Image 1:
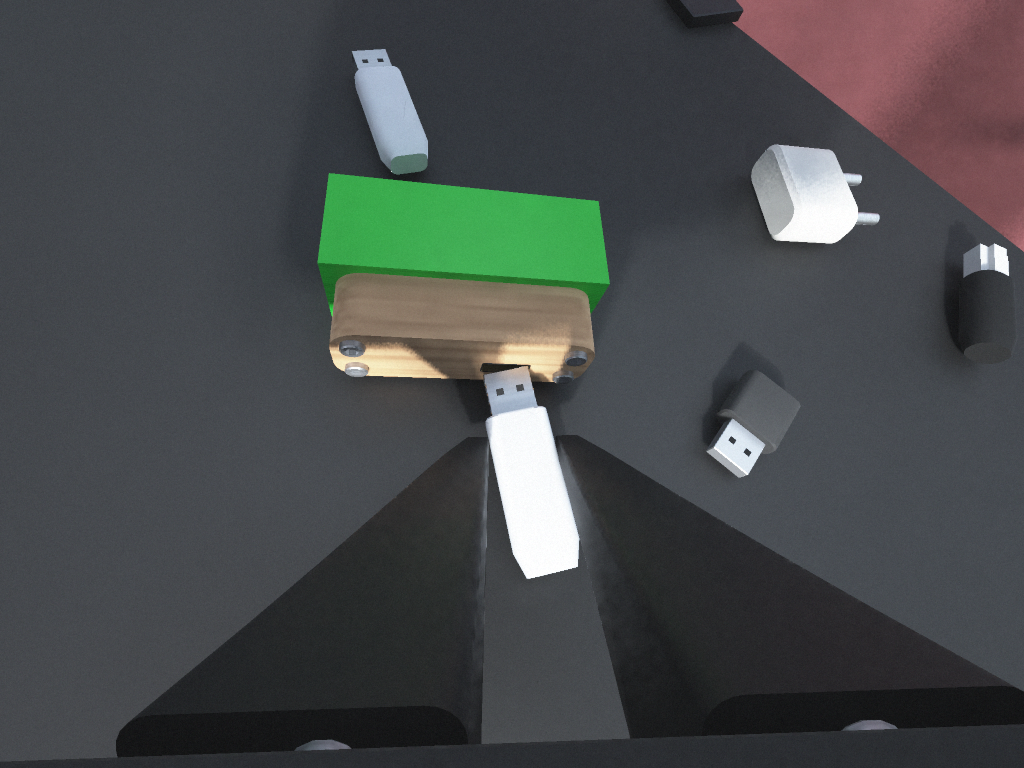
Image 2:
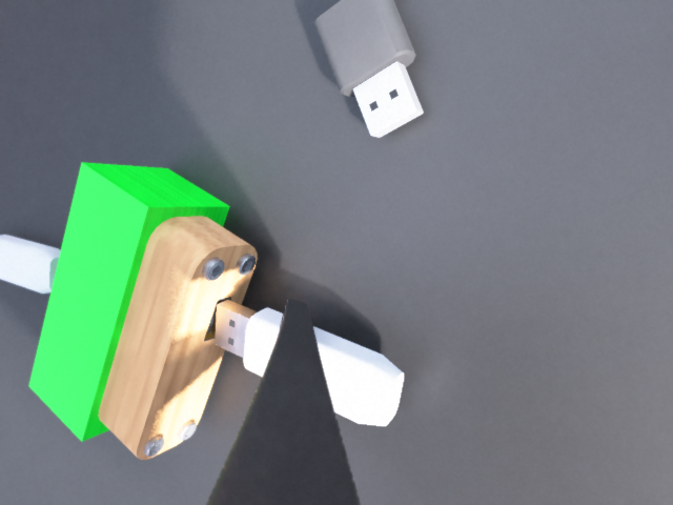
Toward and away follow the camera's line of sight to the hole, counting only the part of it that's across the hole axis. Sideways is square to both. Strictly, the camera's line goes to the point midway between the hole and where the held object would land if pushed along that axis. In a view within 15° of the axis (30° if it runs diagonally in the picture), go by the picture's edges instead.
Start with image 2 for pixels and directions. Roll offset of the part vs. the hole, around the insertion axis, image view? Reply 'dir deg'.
ccw 9
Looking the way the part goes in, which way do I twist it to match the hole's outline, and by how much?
Clockwise, 9°
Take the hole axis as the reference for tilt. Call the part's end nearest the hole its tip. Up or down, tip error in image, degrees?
Down 10°
